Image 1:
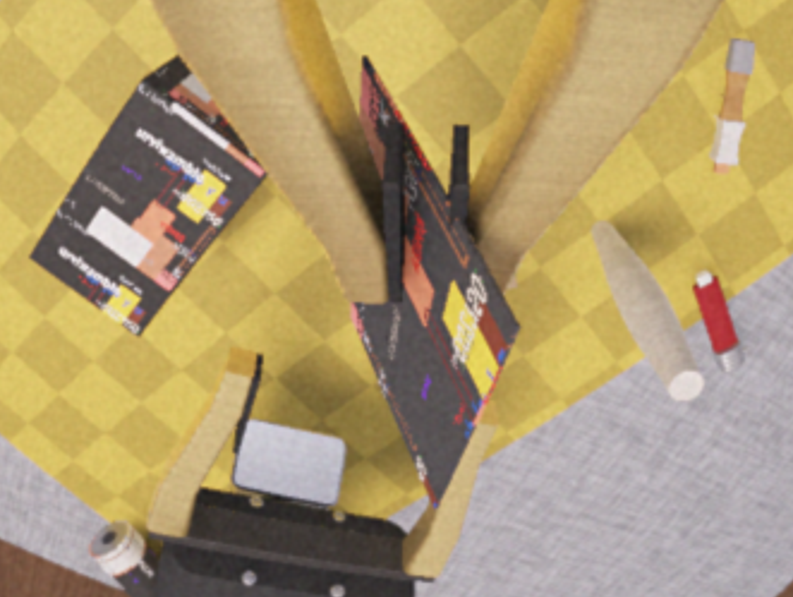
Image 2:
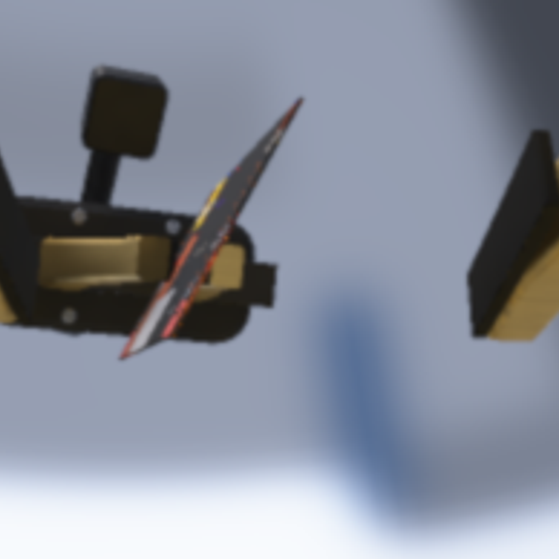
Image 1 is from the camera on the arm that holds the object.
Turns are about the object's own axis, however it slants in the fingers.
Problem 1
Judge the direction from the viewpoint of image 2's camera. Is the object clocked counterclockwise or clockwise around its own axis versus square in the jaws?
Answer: Clockwise
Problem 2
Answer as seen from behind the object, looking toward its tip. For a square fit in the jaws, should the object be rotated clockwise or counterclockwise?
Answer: Clockwise
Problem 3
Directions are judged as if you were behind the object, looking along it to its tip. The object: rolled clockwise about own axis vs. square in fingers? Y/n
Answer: No
